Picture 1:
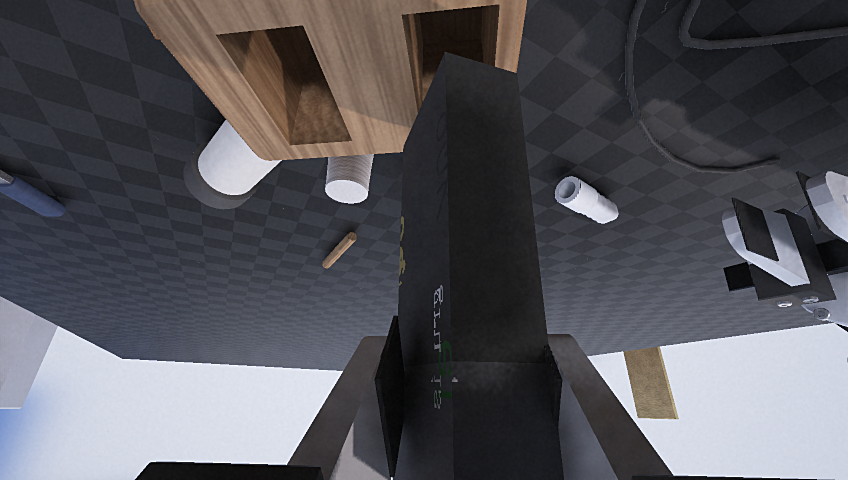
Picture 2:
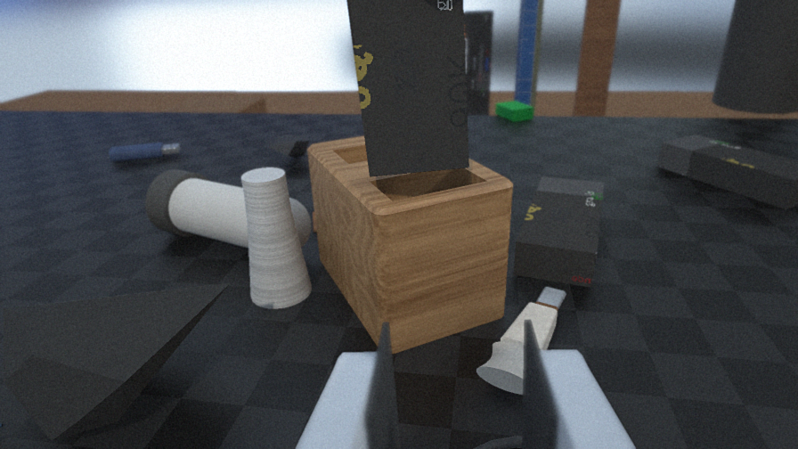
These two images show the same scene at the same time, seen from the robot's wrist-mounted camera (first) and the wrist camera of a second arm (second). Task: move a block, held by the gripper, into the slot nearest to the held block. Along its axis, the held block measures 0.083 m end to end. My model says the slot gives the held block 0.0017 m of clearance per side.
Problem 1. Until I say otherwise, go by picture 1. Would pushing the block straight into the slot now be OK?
No. Swing the block's back end 4° nearer to the camera, pivoting on its tip. Twist it 25° anticlockwise, as seen from its back end. Move the block 0.3 cm nearer to the camera. Then guide it straight in.
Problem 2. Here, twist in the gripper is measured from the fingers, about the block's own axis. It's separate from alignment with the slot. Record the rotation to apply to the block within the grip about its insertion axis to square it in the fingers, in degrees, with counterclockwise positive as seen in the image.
+25°
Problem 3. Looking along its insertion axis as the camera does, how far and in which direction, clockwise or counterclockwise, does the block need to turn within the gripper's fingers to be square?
It needs to turn 25° counterclockwise in the fingers.
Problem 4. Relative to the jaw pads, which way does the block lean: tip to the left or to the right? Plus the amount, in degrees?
0°
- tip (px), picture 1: (452, 114)
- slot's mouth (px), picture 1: (453, 83)
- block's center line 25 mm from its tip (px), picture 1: (454, 201)
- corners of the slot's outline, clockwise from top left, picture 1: (401, 14), (499, 4), (489, 131), (421, 136)
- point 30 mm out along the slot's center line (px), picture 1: (456, 180)
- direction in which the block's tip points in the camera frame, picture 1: [0.01, -0.94, 0.35]
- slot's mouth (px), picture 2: (427, 181)
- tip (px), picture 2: (418, 163)
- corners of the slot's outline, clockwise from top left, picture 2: (369, 181), (457, 164), (487, 181), (392, 201)
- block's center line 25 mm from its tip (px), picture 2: (412, 90)
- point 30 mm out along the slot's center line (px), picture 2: (427, 95)
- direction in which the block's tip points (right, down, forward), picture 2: [0.10, 0.88, 0.46]
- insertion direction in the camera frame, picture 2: [0.03, 0.90, 0.44]
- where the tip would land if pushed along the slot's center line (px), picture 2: (418, 182)
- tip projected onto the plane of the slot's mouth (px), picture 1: (451, 94)
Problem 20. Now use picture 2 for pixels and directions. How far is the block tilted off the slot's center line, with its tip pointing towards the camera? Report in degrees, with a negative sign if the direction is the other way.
-2
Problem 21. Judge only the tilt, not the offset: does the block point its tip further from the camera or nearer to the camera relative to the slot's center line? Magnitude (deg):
2° further
